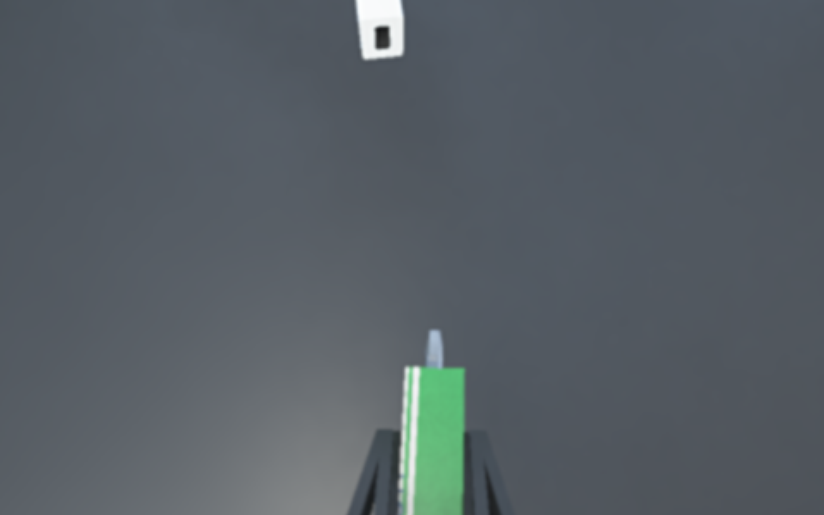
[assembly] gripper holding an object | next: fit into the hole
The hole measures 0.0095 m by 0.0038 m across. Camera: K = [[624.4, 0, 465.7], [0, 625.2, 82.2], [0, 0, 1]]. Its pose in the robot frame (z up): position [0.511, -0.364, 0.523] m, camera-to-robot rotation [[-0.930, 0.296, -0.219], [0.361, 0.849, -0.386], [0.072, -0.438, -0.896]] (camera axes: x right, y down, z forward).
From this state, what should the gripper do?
Tilt the object's rear end 11.5° right and 5.6° toward the camera, pivoting on its leading end. Move the object 1.4 mm left and 1.1 mm toward the camera. Then guide it straight in.
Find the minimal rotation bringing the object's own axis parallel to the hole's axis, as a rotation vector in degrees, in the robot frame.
[6, -2, 11]
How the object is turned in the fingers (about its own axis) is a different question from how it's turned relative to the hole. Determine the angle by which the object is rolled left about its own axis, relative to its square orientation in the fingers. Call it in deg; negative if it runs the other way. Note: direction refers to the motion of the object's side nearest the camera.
0.0
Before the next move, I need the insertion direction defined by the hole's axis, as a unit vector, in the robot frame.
[-0.18, -0.98, -0.11]
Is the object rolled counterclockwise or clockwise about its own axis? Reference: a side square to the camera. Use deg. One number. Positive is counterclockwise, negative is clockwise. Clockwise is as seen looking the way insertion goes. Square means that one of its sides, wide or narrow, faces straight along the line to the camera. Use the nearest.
-2.1
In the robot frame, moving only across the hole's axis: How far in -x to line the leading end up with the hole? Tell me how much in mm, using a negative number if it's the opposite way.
-1.3
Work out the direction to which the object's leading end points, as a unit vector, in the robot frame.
[-0.38, -0.93, -0.01]
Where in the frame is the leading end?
[434, 331]
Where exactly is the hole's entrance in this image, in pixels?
[382, 37]
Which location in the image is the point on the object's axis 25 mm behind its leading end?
[428, 502]
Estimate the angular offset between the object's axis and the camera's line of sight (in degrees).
85.3°
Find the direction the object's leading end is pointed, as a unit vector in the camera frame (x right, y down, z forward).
[0.01, -0.90, 0.45]
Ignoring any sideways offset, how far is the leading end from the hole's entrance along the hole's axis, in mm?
63.7 mm
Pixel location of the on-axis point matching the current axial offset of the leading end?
[426, 332]
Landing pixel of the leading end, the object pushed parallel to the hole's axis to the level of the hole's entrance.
[388, 39]
